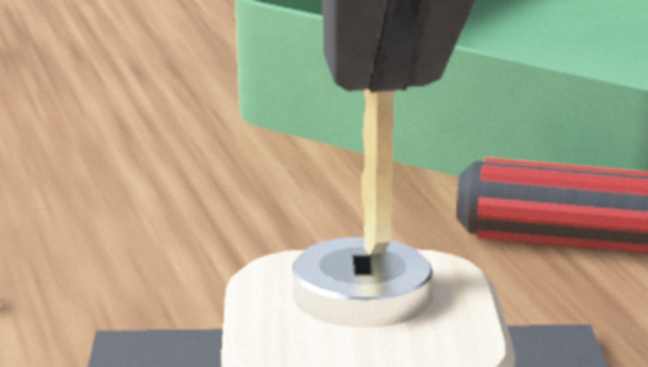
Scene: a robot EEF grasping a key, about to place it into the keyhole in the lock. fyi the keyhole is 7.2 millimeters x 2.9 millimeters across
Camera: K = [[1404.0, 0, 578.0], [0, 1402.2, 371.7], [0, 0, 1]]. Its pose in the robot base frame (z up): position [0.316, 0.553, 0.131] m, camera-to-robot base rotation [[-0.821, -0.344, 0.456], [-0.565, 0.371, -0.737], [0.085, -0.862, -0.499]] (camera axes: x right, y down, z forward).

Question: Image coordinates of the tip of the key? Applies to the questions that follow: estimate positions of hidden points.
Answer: (375, 250)
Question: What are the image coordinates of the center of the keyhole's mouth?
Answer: (362, 265)
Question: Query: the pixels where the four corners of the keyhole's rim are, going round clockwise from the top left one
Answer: (351, 255), (371, 255), (373, 276), (354, 276)
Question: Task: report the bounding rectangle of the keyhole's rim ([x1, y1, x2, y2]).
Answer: [351, 255, 373, 276]
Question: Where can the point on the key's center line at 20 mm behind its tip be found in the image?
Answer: (377, 126)
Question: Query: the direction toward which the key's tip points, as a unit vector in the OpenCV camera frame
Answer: [-0.08, 0.86, 0.50]
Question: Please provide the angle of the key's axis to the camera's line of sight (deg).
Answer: 64.5°
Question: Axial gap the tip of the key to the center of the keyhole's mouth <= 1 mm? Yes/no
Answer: yes
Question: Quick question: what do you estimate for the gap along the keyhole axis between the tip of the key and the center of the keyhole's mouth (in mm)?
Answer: 0.1 mm
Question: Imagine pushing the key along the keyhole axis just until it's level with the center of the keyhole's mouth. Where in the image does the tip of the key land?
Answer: (375, 251)
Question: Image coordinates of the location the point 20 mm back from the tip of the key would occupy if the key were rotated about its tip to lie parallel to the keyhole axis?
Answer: (377, 126)
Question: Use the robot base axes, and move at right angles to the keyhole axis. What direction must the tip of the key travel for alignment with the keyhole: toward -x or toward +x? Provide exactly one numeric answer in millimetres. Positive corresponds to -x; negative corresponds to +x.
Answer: 1.9
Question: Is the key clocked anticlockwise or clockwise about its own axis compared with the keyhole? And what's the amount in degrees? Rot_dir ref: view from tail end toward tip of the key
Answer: anticlockwise, 15.0°
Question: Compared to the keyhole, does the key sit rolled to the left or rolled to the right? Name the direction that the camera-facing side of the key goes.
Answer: right
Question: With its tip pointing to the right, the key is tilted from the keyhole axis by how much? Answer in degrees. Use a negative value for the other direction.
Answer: 0.0
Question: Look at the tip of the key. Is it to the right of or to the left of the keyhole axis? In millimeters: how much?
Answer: right, 1.9 mm
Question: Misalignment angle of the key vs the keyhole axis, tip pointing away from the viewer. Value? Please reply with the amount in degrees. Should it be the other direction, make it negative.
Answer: 0.0
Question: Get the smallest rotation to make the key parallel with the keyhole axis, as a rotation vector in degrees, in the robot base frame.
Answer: [0, 0, 0]
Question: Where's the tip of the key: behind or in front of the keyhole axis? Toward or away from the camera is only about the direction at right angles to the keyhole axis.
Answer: behind
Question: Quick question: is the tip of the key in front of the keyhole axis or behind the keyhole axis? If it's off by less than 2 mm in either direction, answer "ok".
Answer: behind
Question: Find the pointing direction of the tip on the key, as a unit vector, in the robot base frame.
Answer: [0.00, 0.00, -1.00]
